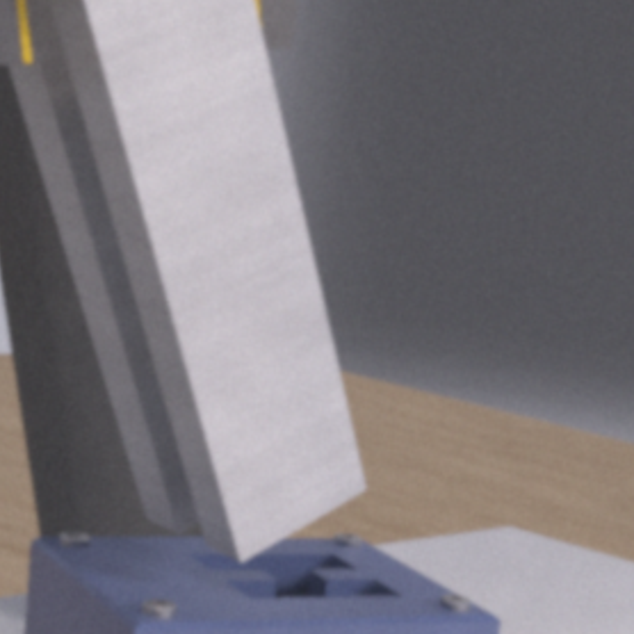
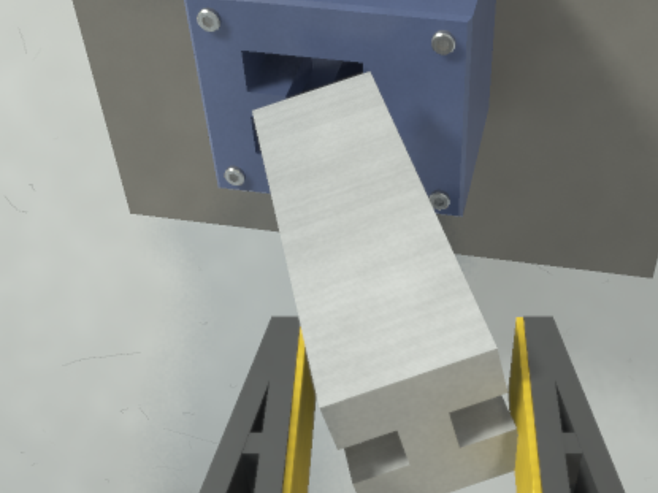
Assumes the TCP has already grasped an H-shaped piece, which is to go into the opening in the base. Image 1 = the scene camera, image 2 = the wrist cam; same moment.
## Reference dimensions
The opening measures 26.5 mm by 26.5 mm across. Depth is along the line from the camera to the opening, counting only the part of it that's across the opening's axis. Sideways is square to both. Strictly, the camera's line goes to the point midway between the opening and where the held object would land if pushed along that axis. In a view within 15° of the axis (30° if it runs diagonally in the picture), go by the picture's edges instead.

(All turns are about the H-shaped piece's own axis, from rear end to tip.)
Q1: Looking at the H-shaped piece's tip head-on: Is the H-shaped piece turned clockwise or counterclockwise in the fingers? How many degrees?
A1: clockwise, 14 degrees
